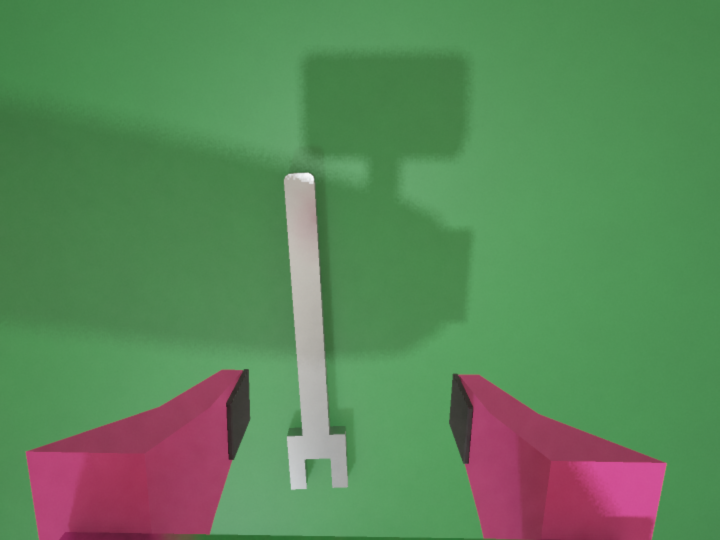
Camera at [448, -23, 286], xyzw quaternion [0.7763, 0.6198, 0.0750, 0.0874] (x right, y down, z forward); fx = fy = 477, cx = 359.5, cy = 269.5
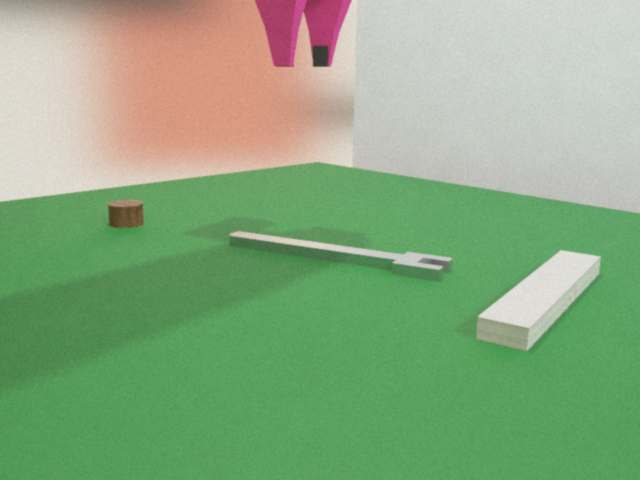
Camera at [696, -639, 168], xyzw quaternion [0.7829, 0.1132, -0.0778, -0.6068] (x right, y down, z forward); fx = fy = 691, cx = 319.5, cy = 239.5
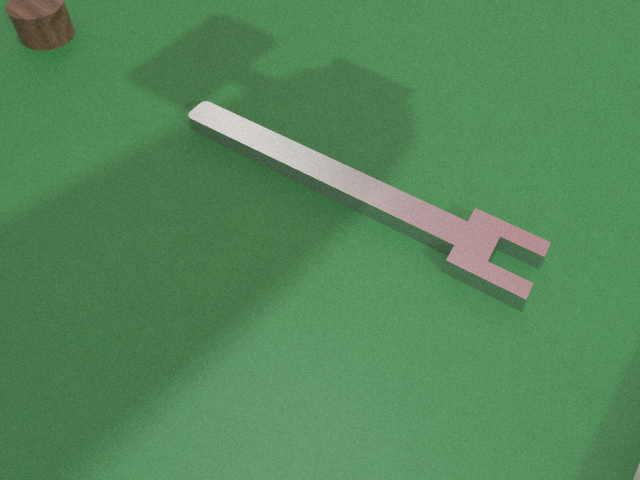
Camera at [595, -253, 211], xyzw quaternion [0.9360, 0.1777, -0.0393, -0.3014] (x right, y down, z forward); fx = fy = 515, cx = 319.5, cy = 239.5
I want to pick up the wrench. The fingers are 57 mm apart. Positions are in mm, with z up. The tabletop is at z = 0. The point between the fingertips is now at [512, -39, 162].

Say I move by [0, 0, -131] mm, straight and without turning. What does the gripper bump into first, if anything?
Nothing

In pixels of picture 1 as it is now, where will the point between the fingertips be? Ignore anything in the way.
[353, 280]

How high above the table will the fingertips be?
31 mm

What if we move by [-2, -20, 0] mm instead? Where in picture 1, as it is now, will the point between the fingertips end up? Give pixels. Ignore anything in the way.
[279, 405]

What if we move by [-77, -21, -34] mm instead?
[233, 144]
